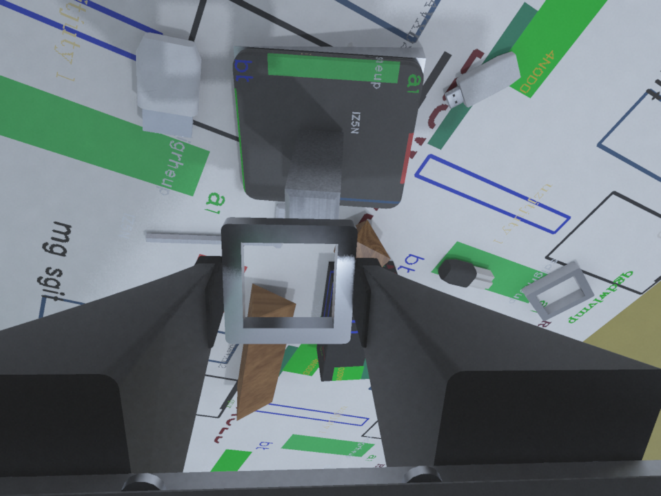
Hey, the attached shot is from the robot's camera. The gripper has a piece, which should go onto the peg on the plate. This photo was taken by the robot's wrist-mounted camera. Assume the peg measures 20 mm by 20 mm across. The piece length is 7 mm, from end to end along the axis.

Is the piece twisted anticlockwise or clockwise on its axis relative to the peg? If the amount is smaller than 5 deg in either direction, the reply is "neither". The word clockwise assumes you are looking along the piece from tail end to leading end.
neither
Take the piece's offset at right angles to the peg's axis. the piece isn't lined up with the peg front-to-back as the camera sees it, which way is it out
forward, toward the camera
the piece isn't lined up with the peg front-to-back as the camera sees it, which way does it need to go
back, away from the camera
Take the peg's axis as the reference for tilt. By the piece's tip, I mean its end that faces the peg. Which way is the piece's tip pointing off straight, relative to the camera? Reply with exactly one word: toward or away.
away
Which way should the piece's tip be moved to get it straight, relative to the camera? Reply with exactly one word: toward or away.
toward
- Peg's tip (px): (311, 216)
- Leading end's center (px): (289, 277)
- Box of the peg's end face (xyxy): [289, 196, 334, 235]
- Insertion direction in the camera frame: [0.05, -0.65, 0.76]
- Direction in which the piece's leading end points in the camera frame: [-0.07, -0.35, 0.94]
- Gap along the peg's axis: 34 mm
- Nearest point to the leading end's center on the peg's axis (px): (302, 282)
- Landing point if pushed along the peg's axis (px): (300, 212)
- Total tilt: 22 deg
